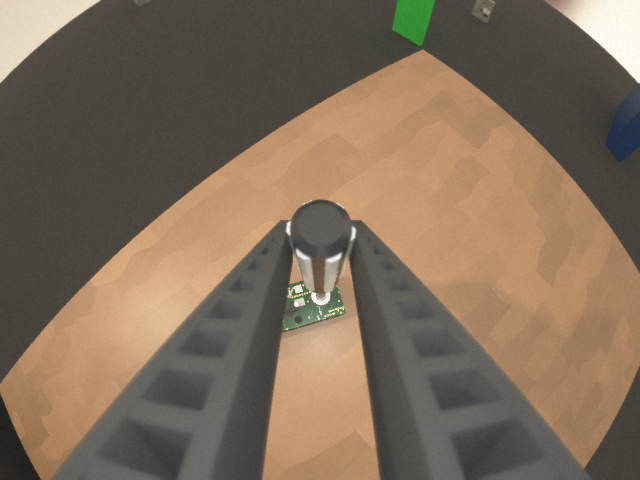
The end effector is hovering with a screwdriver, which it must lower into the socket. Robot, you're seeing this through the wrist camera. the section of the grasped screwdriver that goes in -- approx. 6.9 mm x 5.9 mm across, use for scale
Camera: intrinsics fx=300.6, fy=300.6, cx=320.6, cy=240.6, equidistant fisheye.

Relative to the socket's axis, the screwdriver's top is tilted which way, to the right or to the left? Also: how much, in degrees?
0°
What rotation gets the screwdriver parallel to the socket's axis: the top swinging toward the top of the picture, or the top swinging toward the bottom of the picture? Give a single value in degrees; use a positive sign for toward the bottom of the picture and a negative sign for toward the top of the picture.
0
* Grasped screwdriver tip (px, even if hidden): (321, 295)
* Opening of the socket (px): (320, 295)
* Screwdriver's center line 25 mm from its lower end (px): (321, 289)
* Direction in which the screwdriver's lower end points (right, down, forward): [0.00, 0.33, 0.95]
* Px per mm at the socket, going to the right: 1.3
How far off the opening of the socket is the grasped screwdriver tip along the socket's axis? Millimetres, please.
Can't tell exactly when looking along the axis: probably 0 to 23 mm. A look from the side would help.
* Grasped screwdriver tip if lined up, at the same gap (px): (320, 294)
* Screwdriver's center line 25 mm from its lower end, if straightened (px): (321, 289)
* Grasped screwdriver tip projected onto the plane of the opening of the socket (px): (321, 295)
